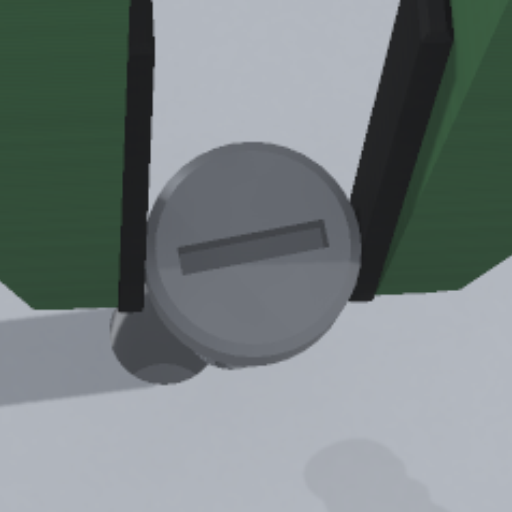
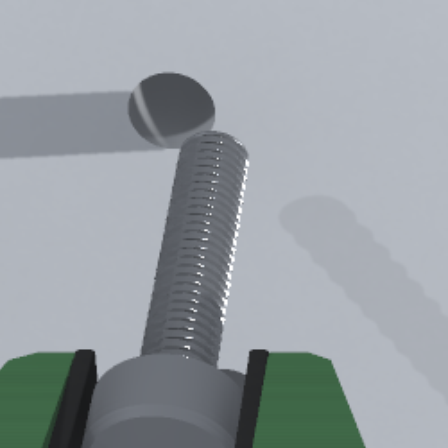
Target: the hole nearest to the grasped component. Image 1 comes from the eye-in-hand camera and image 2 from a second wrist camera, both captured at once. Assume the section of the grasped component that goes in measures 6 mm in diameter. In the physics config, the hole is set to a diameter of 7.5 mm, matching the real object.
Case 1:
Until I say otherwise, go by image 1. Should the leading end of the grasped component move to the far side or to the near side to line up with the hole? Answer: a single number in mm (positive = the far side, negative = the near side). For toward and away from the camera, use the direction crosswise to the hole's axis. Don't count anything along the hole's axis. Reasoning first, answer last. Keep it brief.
Image 1: tip at (229, 326), hole at (164, 331)
Image 2: tip at (214, 155), hole at (171, 111)
Let g be the gap along the axis, d the offset away from image 1's camera, and s the offset to the right in image 1
s ≈ 4.3 mm
In image 1 it looks 0.4 mm out along the axis: 0.3 g + 0.95 d - 0.04 s = 0.4
In image 2 it looks 2.6 mm out along the axis: 0.5 g - 0.84 d - 0.19 s = 2.6
Solving: g = 5.1 mm, d = -1.0 mm
So: 1.0

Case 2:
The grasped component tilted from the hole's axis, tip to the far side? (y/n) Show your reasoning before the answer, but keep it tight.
If it were straight, the grasped component would be seen about 18° from end-on
It's seen about 7° from end-on
Its back end leans 18 - 7 = 11° to the near side, so its tip points to the far side
So: Yes

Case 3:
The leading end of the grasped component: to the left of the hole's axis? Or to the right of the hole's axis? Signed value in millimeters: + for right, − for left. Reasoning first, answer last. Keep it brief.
Tip at (229, 326), hole at (164, 331)
Gap along the axis ≈ 5.0 mm
Pushed straight in, it lands at (227, 348)
Its miss has a component of 63.8 px right
Scale that way ≈ 14.76 px/mm
Offset = 63.8 / 14.76 = 4.3 mm
So: 4.3

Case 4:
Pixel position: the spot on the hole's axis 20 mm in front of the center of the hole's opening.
(164, 230)

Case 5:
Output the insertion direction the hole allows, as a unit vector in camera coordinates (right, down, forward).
[0.00, 0.27, 0.96]

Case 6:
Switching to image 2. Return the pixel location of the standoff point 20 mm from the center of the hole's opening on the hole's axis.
(133, 237)

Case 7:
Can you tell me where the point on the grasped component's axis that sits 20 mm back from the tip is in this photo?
(184, 328)

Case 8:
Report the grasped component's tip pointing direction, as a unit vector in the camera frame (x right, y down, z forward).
[0.02, -0.64, 0.77]

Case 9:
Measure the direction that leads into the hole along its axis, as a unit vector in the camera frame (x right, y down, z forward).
[0.02, -0.49, 0.87]

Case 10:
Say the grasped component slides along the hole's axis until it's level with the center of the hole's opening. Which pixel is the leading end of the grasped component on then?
(221, 126)

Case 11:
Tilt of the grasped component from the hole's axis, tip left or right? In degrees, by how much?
3 degrees left

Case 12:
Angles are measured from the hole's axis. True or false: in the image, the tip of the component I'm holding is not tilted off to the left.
False
